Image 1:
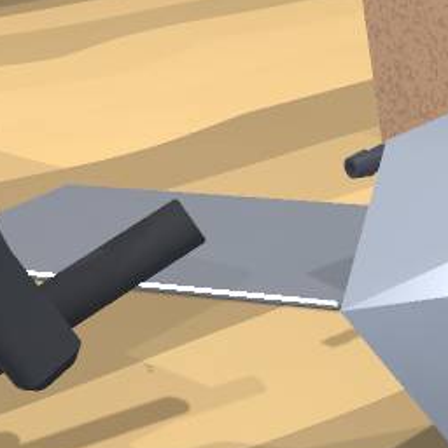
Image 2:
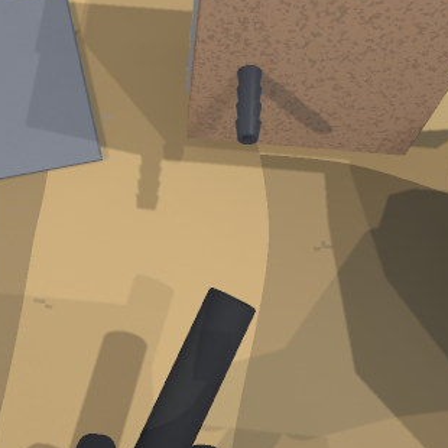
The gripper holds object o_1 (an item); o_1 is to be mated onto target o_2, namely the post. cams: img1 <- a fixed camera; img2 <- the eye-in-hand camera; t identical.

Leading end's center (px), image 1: x=191, y=219
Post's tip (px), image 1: x=350, y=168
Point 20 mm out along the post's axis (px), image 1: x=235, y=206
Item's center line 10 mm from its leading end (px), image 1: x=127, y=260
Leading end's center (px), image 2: x=233, y=298
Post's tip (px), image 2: x=247, y=139
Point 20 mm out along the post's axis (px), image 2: x=244, y=257
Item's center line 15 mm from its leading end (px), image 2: x=187, y=395
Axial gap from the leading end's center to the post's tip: 26.1 mm
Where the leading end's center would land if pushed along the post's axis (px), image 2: x=239, y=139
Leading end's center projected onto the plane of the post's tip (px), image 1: x=345, y=168

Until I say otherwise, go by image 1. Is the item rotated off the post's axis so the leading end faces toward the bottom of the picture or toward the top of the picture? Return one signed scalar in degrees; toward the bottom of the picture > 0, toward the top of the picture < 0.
-15

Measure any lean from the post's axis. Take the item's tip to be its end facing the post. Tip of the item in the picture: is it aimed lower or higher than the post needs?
higher

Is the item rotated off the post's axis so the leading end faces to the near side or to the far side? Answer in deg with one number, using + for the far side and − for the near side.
-28

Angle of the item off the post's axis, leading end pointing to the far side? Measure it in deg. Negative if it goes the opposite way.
-28

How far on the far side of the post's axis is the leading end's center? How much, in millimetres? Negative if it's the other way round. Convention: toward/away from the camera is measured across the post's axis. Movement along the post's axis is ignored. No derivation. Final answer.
1.3

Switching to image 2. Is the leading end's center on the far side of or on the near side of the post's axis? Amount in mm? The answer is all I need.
0.1 mm to the far side
